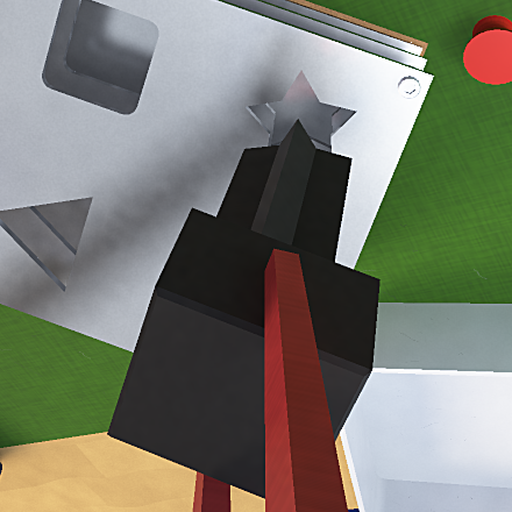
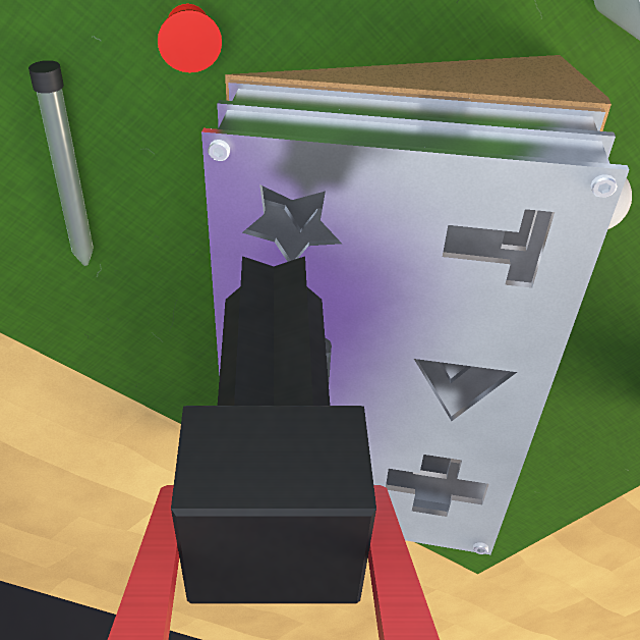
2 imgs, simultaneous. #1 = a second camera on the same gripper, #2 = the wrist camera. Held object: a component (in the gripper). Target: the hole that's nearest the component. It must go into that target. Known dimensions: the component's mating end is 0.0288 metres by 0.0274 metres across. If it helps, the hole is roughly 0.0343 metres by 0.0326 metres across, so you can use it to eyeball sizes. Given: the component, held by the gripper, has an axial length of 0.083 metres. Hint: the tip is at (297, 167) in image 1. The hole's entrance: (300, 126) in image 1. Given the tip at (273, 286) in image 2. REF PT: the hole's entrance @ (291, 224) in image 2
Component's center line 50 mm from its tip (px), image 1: (263, 288)
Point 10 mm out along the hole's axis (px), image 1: (298, 137)
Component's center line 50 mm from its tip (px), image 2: (273, 428)
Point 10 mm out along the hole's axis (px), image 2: (286, 242)
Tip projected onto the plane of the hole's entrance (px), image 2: (291, 221)
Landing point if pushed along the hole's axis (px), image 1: (304, 127)

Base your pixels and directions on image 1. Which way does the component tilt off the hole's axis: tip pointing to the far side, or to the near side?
Near side

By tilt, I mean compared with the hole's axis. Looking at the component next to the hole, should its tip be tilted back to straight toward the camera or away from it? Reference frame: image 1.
Its tip should be tilted back away from the camera.

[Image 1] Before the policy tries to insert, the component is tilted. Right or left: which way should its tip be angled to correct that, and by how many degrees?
Left, 3.7 degrees

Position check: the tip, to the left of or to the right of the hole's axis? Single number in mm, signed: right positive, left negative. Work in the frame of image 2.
-0.3
